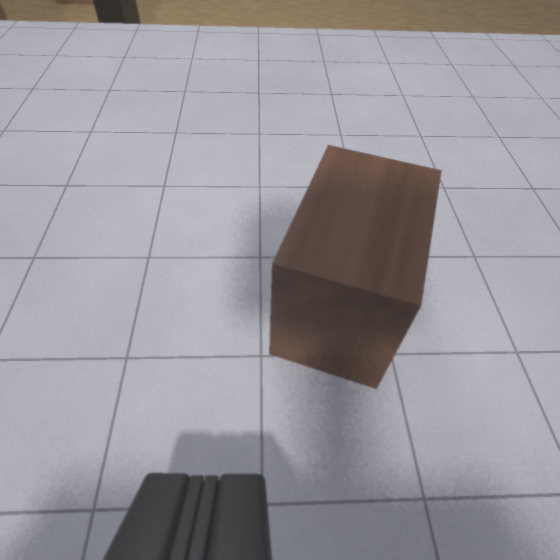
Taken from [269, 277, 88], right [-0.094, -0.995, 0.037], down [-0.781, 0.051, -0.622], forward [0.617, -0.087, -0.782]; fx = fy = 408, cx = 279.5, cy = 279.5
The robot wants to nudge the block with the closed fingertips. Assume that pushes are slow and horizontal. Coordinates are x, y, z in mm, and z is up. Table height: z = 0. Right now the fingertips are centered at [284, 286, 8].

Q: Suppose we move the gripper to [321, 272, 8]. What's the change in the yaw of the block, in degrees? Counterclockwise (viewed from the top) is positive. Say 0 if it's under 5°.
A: -10

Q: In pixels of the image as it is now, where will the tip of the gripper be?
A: [268, 318]

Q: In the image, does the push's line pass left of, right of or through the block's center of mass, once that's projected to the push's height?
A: Left of it

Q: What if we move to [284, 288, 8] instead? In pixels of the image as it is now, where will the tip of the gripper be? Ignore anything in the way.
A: [192, 501]

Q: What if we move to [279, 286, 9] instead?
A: [204, 533]
